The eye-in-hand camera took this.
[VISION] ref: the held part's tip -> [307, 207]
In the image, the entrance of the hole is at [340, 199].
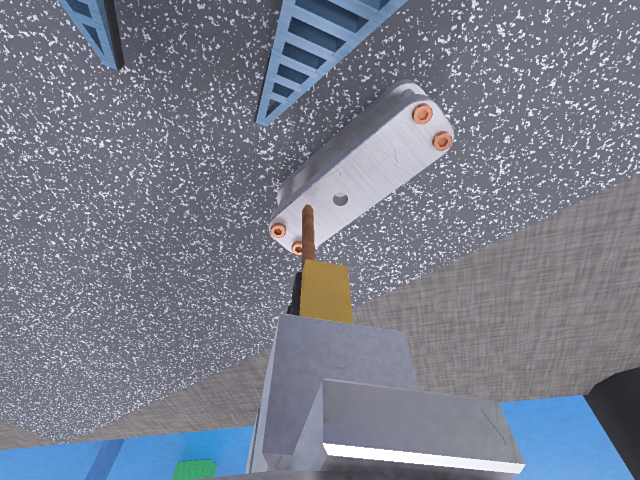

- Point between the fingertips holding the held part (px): [314, 300]
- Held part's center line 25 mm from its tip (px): [308, 250]
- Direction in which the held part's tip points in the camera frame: [-0.03, -0.65, 0.76]
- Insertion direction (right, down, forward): [0.04, -0.58, 0.81]
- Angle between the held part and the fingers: 5 degrees
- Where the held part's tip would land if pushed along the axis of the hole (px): [308, 200]
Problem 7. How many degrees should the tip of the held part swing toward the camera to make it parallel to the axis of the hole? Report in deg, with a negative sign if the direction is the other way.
-5
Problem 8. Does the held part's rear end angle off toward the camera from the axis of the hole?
No
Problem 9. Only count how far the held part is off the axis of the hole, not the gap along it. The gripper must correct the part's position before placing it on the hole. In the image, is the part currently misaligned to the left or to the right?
To the left
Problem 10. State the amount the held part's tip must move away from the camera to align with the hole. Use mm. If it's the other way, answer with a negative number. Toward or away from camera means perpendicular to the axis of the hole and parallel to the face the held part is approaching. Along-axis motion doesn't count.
-1.4
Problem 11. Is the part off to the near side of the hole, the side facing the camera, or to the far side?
far
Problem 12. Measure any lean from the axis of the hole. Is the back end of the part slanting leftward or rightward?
It slants rightward.
